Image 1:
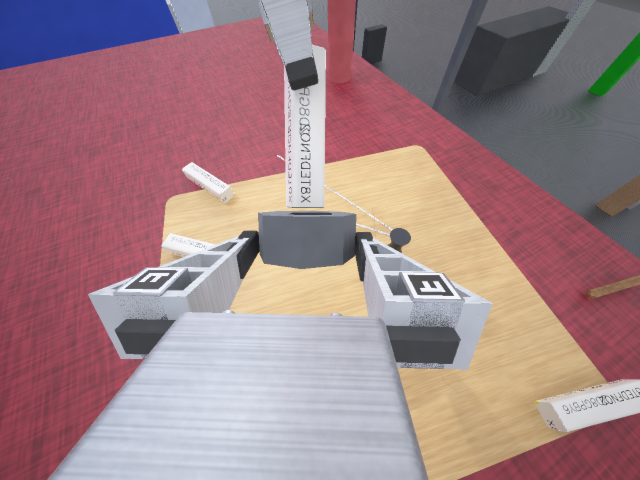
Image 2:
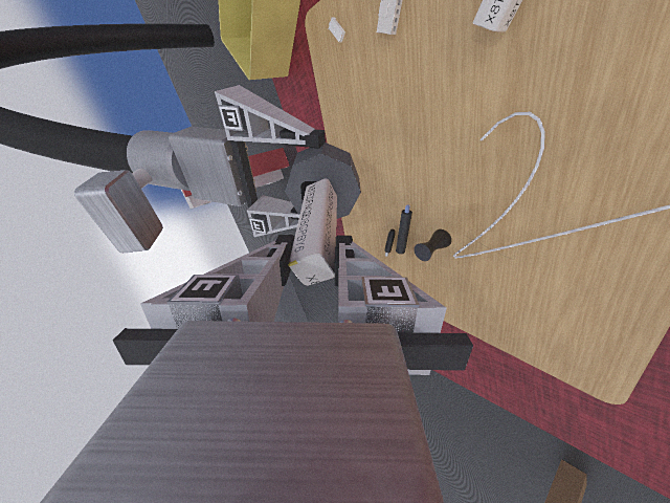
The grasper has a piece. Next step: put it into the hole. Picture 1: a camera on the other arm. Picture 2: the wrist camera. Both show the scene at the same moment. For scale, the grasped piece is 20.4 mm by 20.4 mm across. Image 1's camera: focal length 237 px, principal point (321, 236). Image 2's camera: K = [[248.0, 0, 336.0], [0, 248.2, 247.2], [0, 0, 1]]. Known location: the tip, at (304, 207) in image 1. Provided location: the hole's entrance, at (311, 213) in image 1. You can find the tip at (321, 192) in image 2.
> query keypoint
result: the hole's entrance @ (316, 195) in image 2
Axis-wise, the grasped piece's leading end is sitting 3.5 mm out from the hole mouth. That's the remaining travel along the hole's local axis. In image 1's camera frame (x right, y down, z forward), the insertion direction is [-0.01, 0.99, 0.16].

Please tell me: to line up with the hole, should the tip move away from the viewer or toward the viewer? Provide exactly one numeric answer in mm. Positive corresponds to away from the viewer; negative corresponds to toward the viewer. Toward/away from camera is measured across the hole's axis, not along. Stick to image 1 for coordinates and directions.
-5.0

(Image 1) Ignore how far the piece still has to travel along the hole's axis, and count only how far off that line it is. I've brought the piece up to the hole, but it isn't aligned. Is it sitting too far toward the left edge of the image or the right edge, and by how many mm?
The left edge, 4.0 mm

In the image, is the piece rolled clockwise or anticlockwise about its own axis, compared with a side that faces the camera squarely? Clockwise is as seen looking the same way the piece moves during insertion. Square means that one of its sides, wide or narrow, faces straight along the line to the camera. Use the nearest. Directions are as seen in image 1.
anticlockwise

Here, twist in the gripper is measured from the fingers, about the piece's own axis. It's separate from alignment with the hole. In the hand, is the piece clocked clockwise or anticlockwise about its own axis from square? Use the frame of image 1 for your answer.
anticlockwise

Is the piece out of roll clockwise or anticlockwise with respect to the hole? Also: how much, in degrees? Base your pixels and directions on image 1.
anticlockwise, 24.6°

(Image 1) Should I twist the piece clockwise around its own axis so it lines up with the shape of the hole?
yes

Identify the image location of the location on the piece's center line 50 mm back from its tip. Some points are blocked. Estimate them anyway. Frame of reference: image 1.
(304, 123)

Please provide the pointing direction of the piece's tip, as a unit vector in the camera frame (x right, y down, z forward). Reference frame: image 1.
[-0.01, 0.99, 0.16]

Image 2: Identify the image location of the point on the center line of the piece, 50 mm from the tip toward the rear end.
(317, 229)

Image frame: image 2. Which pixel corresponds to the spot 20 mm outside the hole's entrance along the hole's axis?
(314, 208)

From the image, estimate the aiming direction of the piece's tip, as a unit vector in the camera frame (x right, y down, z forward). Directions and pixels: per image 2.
[0.02, -0.65, 0.76]

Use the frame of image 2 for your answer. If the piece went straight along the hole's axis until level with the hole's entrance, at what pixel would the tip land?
(322, 190)

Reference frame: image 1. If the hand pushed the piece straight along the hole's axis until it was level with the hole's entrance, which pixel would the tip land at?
(304, 213)

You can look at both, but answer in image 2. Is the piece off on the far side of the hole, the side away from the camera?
No

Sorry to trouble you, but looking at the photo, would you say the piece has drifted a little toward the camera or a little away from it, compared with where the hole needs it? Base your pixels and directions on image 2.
toward
